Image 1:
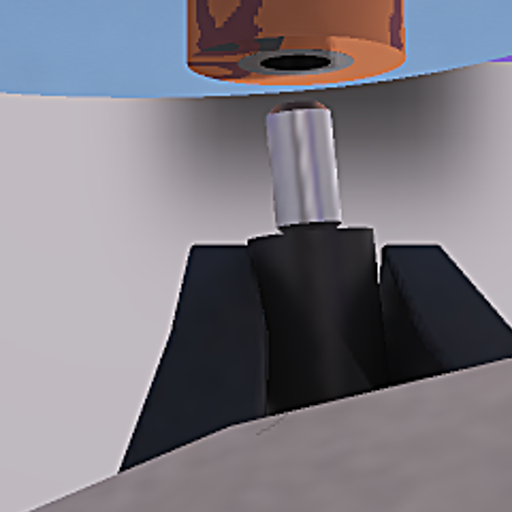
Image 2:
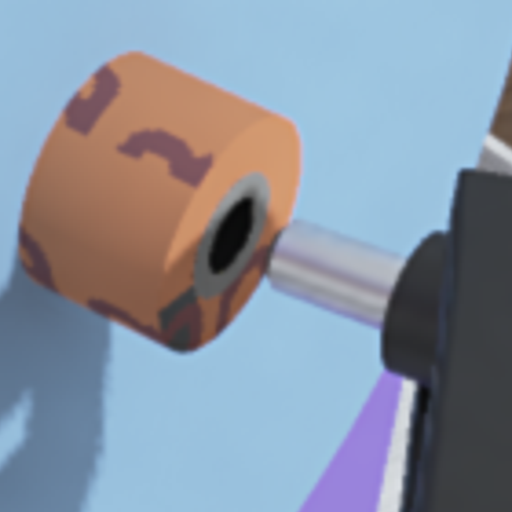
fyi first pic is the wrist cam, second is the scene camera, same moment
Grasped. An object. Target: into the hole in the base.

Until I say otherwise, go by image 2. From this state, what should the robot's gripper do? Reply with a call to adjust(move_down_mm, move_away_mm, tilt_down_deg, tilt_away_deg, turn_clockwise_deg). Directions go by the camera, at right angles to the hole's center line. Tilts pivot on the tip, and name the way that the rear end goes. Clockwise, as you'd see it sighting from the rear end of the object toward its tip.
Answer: adjust(0.4, -0.4, 5, 1, 0)
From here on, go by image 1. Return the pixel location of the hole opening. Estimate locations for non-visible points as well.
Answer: (295, 62)
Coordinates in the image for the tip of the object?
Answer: (296, 105)
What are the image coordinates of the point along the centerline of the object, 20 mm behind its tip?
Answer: (321, 344)
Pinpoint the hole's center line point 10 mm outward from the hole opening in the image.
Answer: (298, 179)
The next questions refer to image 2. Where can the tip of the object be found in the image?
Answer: (278, 251)
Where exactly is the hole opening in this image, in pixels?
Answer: (231, 235)
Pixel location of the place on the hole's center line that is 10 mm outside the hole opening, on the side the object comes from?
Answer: (351, 292)
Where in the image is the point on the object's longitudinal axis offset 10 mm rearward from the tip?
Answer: (404, 297)
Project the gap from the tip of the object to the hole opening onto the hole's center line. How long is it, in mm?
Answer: 4 mm
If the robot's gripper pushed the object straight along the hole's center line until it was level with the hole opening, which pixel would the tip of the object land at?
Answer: (236, 231)
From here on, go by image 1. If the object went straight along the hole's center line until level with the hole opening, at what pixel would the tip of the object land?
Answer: (295, 64)
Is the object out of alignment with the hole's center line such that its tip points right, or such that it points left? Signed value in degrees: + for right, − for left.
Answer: -4
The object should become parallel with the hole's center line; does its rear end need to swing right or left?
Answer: Left
